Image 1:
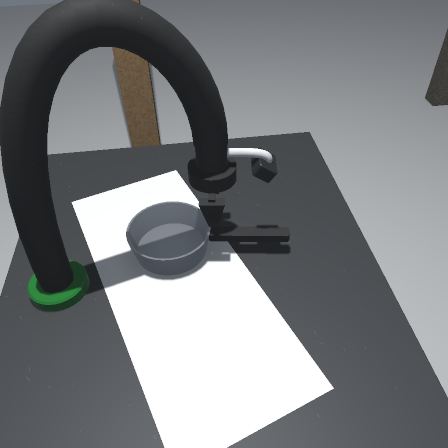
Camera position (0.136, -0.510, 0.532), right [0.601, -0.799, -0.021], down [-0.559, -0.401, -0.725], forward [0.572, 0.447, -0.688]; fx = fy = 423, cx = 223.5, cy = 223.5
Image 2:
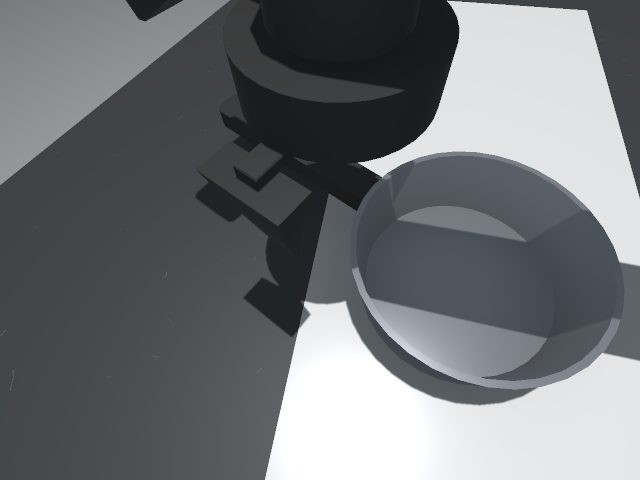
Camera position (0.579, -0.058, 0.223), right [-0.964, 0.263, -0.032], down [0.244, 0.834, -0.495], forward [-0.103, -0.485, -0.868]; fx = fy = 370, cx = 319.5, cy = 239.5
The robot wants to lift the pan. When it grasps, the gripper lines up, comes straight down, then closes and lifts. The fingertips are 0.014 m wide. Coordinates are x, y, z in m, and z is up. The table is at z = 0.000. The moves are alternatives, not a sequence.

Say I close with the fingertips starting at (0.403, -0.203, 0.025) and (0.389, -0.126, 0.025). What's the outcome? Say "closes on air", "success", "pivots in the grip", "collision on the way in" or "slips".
closes on air

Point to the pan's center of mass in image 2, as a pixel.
(448, 263)

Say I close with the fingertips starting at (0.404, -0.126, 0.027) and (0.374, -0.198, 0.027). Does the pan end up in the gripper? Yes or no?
No
